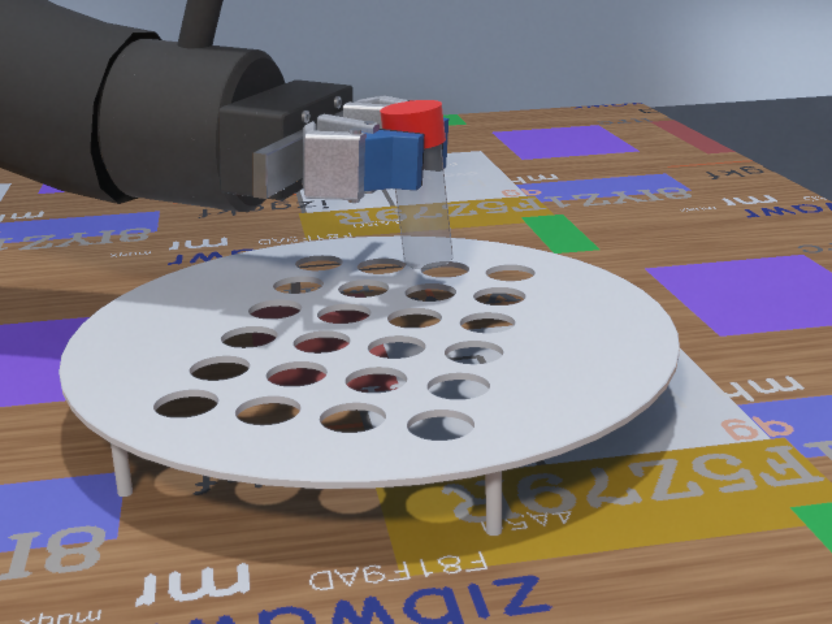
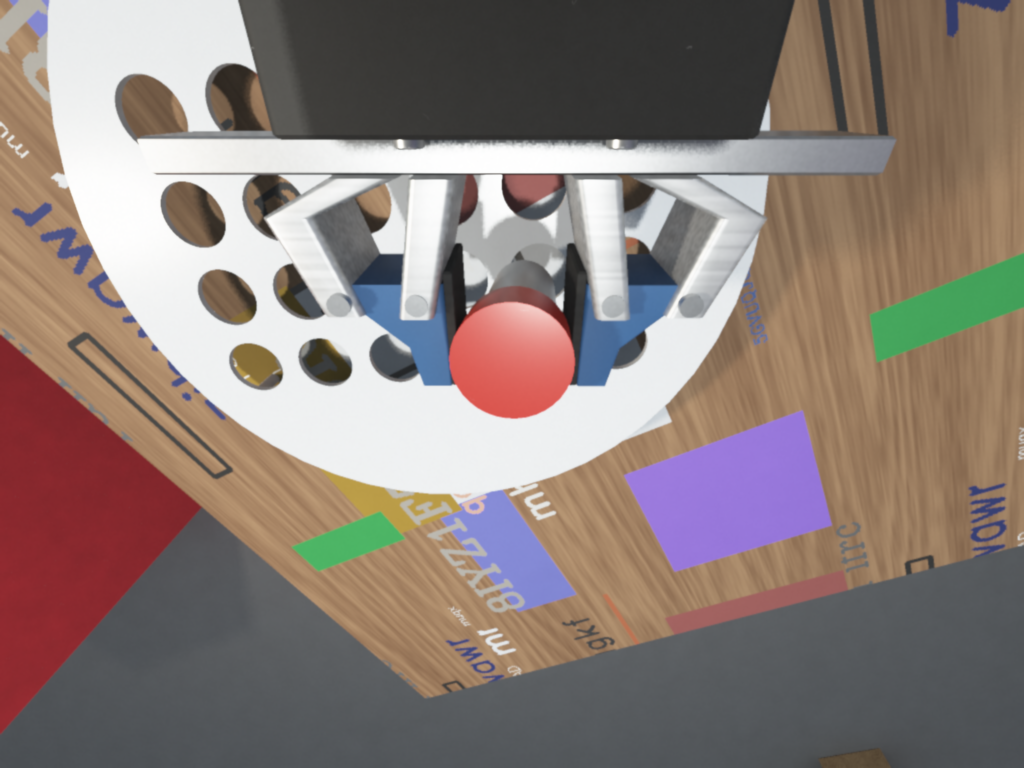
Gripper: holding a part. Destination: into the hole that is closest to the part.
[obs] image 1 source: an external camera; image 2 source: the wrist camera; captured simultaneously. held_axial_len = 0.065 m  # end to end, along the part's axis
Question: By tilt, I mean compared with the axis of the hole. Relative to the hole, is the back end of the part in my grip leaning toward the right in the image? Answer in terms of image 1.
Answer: No

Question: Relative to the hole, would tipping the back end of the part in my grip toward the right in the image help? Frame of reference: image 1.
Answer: Yes

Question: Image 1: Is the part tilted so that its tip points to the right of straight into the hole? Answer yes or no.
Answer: yes

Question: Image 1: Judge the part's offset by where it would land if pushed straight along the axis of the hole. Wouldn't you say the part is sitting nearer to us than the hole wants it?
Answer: Yes

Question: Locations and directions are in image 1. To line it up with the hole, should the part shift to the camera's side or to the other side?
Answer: the other side

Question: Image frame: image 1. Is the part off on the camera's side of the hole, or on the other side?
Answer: the camera's side
